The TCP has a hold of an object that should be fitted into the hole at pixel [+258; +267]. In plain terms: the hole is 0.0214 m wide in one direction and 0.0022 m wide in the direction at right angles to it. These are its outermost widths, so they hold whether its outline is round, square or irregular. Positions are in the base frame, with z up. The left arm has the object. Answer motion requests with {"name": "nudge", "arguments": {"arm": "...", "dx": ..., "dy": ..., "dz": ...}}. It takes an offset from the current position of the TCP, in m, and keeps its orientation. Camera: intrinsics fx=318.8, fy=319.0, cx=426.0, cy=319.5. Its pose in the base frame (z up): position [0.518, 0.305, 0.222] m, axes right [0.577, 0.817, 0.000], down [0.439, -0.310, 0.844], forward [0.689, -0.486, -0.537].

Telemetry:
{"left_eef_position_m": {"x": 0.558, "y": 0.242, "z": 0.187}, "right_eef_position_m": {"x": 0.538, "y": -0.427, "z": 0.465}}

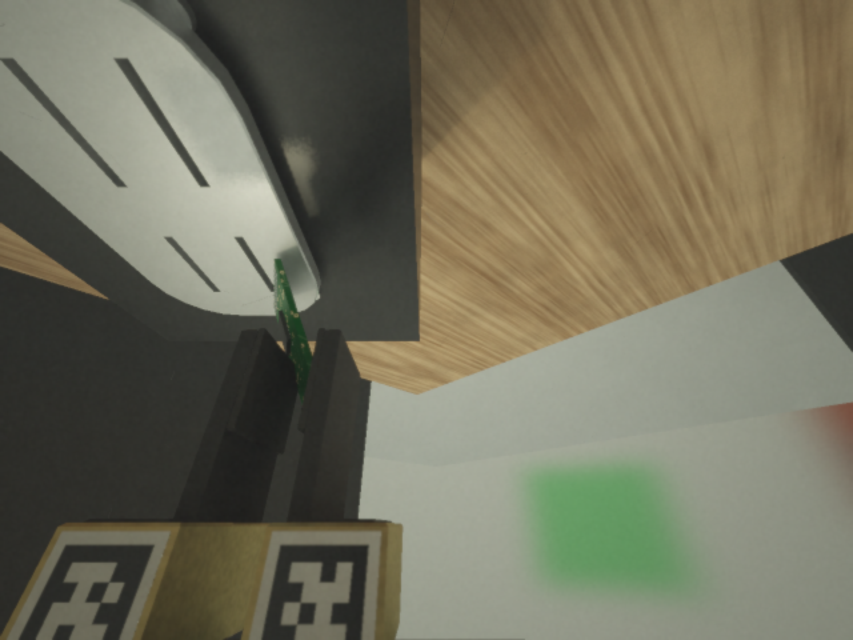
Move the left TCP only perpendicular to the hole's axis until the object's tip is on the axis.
{"name": "nudge", "arguments": {"arm": "left", "dx": -0.006, "dy": 0.001, "dz": 0.000}}
